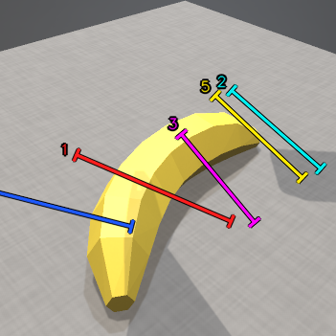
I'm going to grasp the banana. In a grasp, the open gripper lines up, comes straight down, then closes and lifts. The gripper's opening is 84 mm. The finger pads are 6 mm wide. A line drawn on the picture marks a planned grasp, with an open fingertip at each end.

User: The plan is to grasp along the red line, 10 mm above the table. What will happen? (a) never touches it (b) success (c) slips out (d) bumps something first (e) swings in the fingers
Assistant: b
